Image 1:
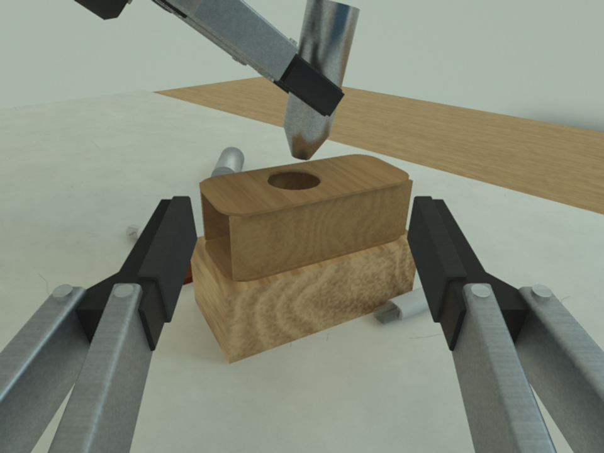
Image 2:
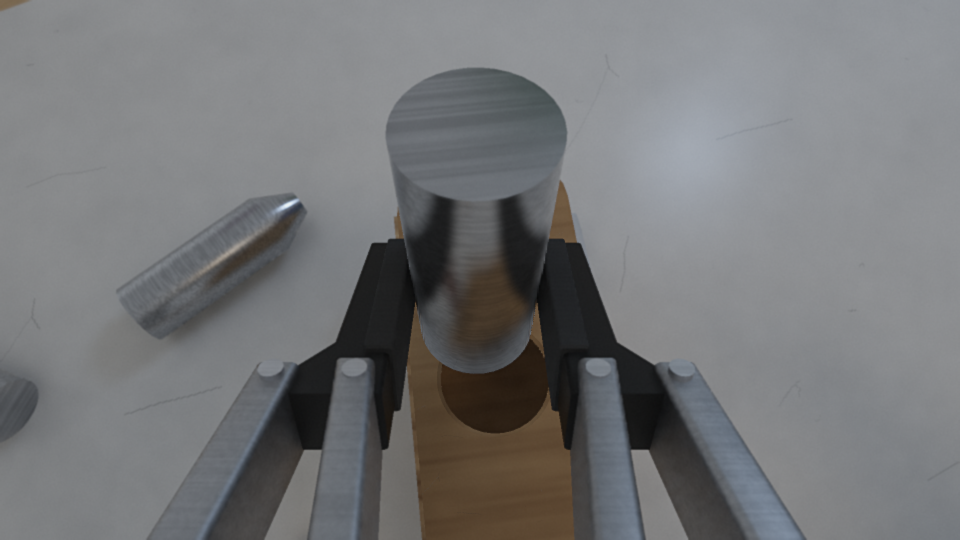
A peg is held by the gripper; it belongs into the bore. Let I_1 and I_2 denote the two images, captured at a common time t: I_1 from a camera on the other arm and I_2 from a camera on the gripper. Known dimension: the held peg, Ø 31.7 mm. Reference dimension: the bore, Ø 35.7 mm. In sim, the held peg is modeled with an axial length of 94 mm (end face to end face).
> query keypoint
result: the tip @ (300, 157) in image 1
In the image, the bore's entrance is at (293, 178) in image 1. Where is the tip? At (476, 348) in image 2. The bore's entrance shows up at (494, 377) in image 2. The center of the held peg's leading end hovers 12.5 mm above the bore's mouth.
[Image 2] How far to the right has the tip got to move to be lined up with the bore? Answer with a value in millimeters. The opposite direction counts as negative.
6
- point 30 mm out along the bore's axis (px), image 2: (497, 358)
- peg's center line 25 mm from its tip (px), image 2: (476, 311)
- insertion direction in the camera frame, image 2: [0.01, 0.33, 0.94]

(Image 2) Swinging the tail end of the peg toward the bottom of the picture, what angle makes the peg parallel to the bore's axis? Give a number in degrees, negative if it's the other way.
11

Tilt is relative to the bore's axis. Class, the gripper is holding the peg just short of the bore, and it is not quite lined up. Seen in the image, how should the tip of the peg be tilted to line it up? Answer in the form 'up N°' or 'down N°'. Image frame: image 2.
up 11°
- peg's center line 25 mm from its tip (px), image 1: (308, 120)

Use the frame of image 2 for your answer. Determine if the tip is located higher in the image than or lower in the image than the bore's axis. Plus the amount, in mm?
7 mm higher
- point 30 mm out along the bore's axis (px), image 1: (294, 134)
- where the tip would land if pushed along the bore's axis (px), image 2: (476, 356)
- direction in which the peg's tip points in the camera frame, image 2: [0.00, 0.51, 0.86]
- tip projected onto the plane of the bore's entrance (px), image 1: (300, 174)

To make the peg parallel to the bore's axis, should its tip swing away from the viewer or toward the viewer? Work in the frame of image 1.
away

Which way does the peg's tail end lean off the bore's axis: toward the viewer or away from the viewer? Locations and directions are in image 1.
away
